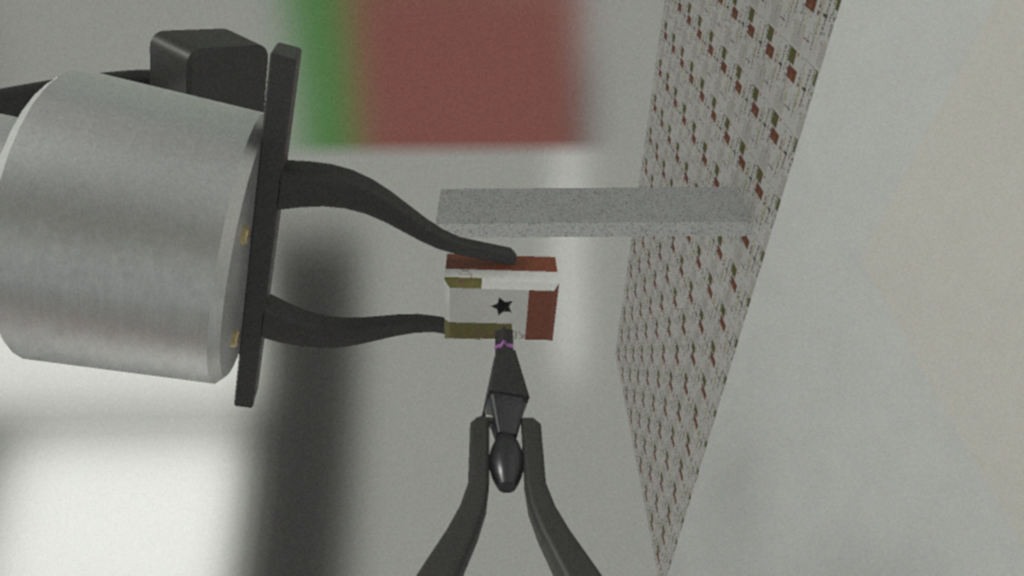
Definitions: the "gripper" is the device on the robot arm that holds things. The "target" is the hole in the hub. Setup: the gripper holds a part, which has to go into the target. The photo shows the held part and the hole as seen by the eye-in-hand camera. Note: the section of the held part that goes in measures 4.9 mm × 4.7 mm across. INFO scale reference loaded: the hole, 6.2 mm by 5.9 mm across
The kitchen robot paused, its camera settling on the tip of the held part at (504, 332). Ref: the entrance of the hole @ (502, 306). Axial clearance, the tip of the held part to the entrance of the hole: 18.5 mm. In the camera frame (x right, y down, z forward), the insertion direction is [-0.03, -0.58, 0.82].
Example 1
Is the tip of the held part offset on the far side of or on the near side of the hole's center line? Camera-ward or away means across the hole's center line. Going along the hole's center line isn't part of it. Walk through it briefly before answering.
Leading end at (504, 332), hole at (502, 306)
Gap along the axis ≈ 18.5 mm
Pushed straight in, it lands at (502, 292)
Its miss has a component of 14.1 px to the near side
Scale that way ≈ 2.72 px/mm
Offset = 14.1 / 2.72 = 5.2 mm
=> Near side

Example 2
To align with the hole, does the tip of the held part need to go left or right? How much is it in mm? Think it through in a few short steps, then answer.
Leading end at (504, 332), hole at (502, 306)
Gap along the axis ≈ 18.5 mm
Pushed straight in, it lands at (502, 292)
Its miss has a component of 0.8 px right
Scale that way ≈ 3.38 px/mm
Offset = 0.8 / 3.38 = 0.2 mm
=> Left, 0.2 mm

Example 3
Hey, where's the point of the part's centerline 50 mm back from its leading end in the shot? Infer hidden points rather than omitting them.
(506, 485)

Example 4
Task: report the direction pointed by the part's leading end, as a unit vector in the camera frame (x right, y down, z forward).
[-0.02, -0.58, 0.81]

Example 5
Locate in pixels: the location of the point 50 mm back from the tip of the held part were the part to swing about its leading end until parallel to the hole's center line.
(508, 485)

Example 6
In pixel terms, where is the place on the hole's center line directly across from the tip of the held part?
(503, 346)
